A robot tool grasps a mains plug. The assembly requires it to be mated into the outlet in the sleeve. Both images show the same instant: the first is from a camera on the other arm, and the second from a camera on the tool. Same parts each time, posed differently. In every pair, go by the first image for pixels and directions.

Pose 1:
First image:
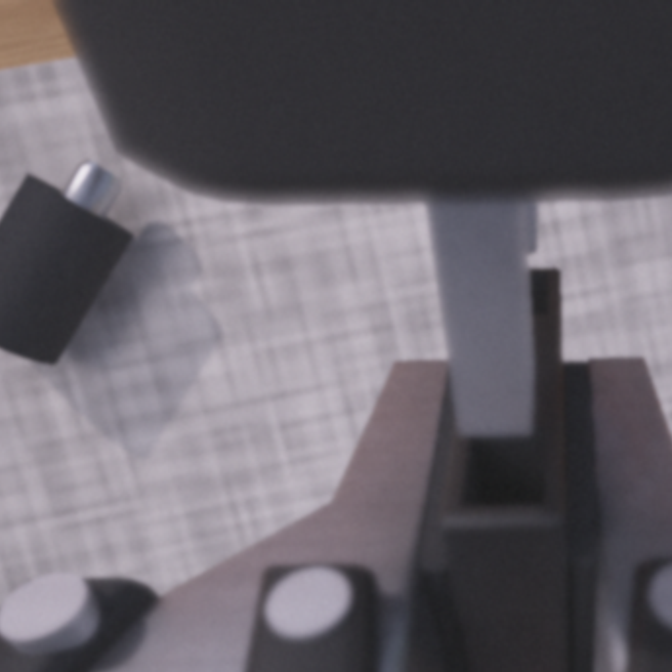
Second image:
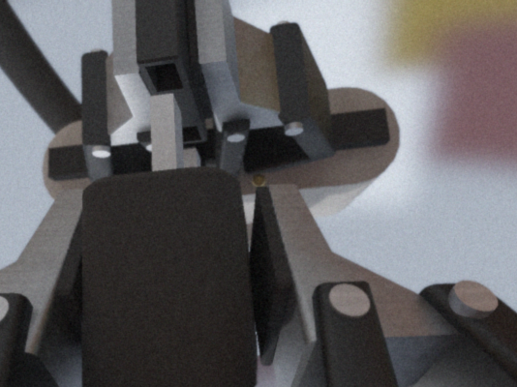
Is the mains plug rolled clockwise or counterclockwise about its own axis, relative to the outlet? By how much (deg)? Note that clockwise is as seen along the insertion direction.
0°

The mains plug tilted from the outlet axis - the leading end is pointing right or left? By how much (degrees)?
0°

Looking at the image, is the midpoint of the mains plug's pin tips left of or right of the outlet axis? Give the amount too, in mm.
left, 0.1 mm

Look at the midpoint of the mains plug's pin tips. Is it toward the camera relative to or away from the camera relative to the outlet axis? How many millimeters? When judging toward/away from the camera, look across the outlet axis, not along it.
0.0 mm

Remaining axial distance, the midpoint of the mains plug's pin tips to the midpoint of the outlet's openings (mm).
4.7 mm

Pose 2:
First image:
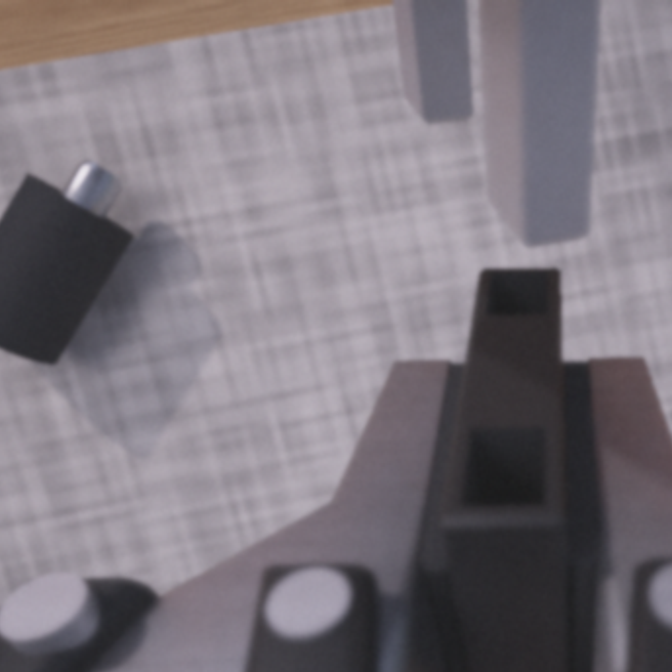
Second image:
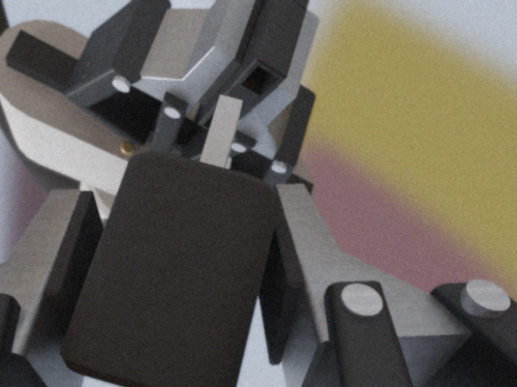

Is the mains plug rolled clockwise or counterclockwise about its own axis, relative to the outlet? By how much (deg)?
counterclockwise, 22°

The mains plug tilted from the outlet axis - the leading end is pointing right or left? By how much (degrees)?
left, 2°

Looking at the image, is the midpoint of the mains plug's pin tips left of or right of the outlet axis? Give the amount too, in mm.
left, 1.1 mm

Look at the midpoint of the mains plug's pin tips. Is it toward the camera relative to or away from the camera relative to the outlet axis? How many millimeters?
away, 6.8 mm

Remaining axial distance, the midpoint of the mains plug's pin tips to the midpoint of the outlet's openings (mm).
12.6 mm

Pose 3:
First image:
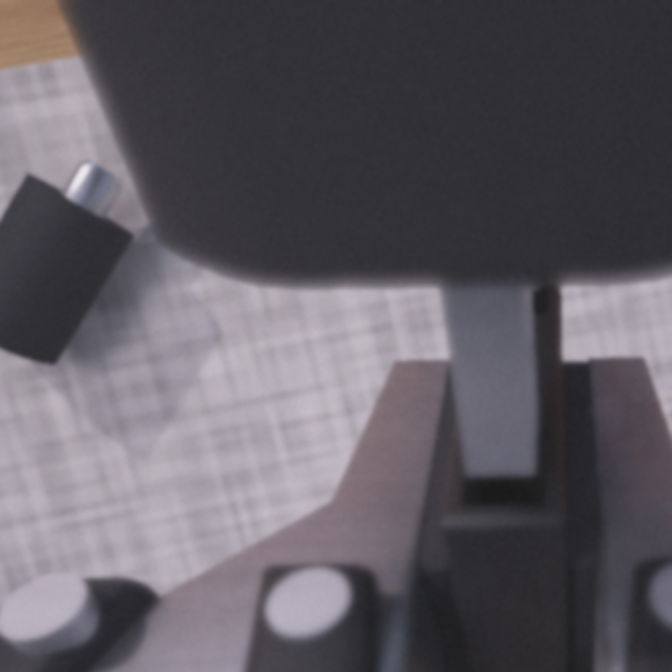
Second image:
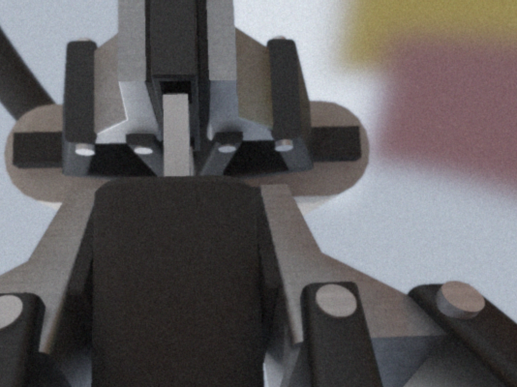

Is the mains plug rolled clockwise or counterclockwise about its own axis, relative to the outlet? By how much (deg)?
0°

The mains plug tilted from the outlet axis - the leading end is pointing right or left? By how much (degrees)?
0°

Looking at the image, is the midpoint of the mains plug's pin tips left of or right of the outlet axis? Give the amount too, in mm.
0.0 mm

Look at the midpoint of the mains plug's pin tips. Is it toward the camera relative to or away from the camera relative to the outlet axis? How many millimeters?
0.0 mm

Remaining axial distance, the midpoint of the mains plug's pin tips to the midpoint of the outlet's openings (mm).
1.6 mm

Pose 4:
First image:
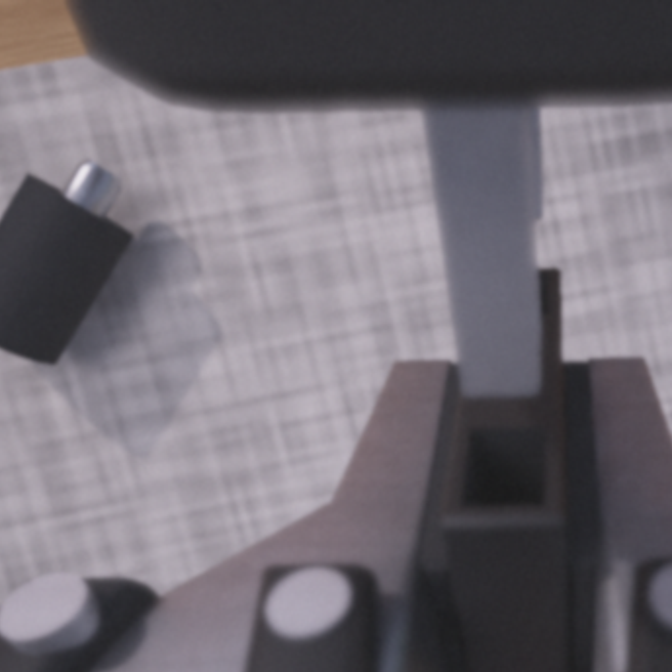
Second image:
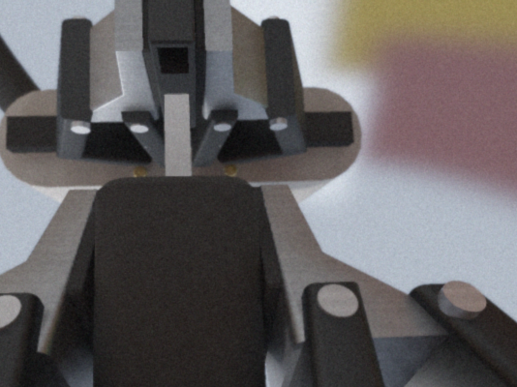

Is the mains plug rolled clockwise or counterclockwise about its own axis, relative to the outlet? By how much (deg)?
0°

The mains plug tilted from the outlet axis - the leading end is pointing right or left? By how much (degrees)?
0°

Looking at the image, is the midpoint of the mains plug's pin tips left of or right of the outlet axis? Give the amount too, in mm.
right, 0.4 mm

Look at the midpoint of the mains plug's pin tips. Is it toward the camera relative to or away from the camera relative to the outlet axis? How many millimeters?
toward, 0.2 mm

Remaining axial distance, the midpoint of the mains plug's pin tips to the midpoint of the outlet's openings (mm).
7.5 mm
